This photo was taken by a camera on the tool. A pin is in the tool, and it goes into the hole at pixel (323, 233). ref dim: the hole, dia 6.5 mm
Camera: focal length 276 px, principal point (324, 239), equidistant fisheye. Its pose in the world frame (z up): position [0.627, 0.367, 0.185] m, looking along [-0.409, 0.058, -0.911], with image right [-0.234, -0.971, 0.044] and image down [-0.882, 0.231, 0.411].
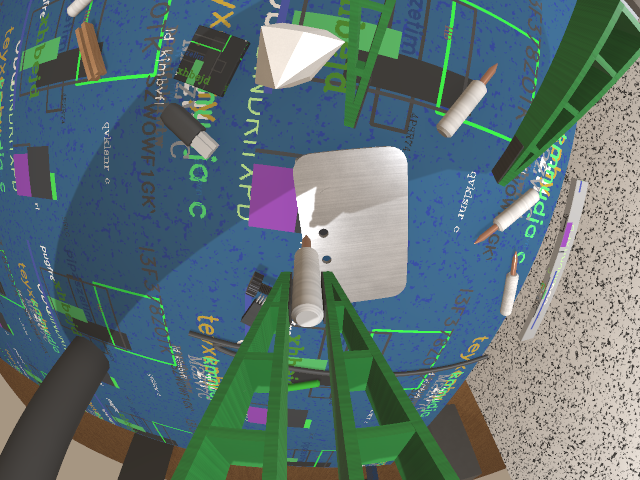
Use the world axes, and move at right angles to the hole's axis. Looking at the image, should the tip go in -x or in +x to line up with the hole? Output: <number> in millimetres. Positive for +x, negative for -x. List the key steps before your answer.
Move right ≈ 11.1 mm, along [-0.22, -0.98, 0.00]
Move away from the camera ≈ 2.5 mm, along [-0.98, 0.22, 0.00]
x: 11.1 × -0.22 + 2.5 × -0.98 = -4.9 mm
Answer: -4.9

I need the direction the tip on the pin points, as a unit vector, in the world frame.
[0.05, 0.01, -1.00]

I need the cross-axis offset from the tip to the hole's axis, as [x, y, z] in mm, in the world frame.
[-4.8, -10.3, 0.0]

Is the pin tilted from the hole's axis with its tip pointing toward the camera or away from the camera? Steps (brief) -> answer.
If it were straight, the pin would be seen about 23° from end-on
It's seen about 26° from end-on
Its tail end leans 26 - 23 = 3° away from the camera, so its tip points toward the camera
Answer: toward

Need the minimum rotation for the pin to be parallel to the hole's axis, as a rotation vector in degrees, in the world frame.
[0, 3, 0]

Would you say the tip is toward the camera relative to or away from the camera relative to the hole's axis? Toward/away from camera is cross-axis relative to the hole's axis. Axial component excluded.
toward

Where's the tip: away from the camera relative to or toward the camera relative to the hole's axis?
toward

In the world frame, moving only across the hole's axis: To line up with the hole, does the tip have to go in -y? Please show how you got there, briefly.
Move right ≈ 11.1 mm, along [-0.22, -0.98, 0.00]
Move away from the camera ≈ 2.5 mm, along [-0.98, 0.22, 0.00]
y: 11.1 × -0.98 + 2.5 × 0.22 = -10.3 mm
Answer: yes

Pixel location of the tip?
(306, 235)

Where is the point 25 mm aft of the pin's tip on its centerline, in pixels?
(306, 255)

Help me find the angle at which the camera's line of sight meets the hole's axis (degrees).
23°

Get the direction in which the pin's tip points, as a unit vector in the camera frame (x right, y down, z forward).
[-0.06, -0.46, 0.89]

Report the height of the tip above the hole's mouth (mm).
8.1 mm

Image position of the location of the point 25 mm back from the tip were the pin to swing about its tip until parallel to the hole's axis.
(305, 253)

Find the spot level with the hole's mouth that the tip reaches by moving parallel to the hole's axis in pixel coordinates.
(306, 230)
